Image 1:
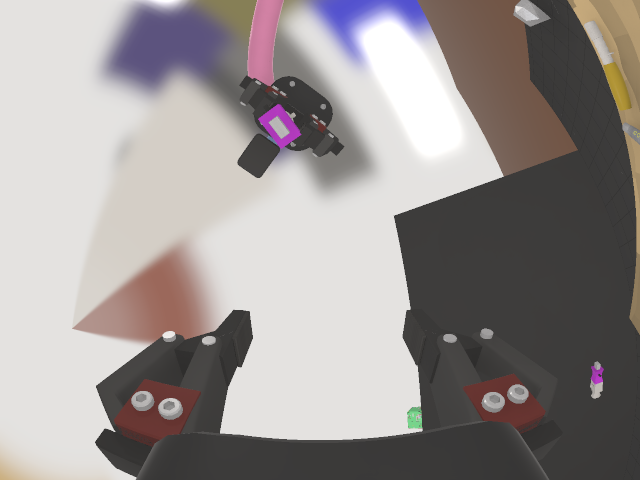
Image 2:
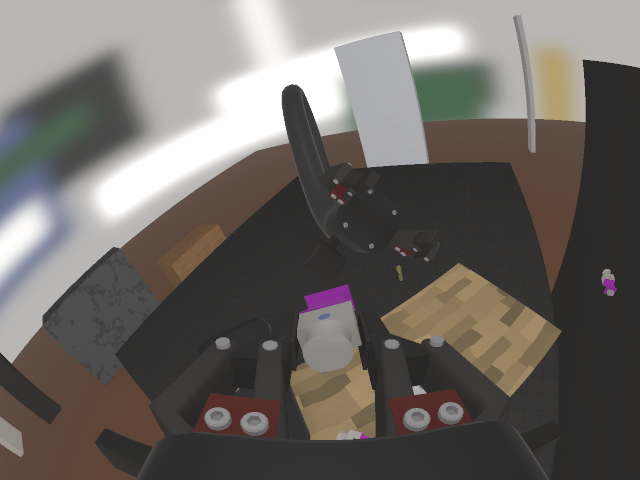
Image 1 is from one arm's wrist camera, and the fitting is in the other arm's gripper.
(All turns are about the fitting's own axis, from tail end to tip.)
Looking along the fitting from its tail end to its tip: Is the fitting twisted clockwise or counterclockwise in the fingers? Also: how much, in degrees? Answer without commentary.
17 deg counterclockwise

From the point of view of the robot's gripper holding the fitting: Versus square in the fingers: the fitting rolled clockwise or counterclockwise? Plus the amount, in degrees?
17 deg counterclockwise
